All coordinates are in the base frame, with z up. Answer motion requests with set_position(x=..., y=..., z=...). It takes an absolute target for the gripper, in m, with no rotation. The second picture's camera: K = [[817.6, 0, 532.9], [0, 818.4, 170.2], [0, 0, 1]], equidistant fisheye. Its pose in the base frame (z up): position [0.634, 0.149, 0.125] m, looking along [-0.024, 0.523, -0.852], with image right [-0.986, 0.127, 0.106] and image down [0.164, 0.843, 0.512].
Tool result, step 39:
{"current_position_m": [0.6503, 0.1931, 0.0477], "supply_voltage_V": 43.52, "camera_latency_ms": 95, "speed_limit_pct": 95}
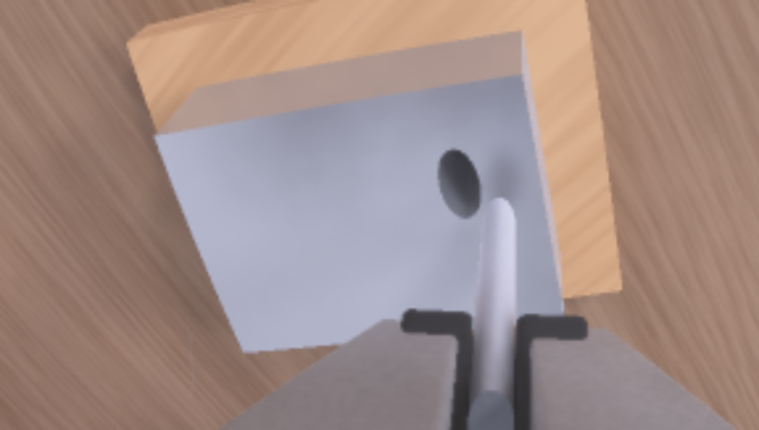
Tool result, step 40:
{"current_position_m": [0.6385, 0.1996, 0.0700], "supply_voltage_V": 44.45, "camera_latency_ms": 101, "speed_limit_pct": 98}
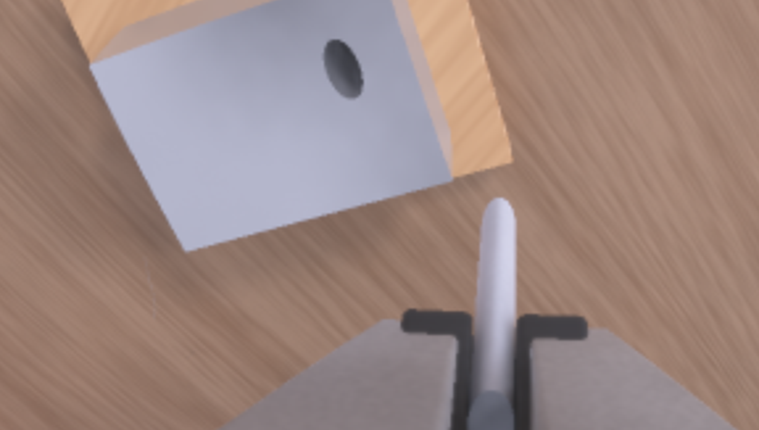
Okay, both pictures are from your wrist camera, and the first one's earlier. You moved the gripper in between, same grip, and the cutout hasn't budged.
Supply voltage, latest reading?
44.45 V
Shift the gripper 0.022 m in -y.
set_position(x=0.6385, y=0.1776, z=0.0700)
